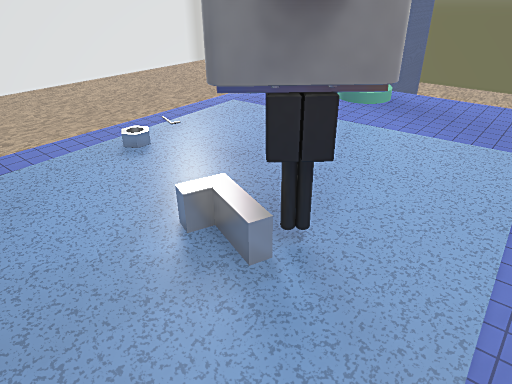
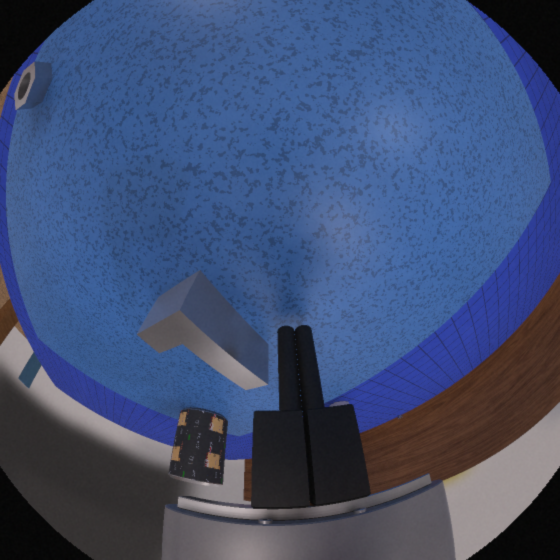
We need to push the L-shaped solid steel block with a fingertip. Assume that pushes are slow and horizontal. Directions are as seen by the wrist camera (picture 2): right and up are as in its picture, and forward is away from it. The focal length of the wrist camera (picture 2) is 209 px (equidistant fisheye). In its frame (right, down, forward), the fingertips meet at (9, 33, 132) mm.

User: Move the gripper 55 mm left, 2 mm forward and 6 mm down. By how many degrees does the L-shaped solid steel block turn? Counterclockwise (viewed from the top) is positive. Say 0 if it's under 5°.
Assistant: -40
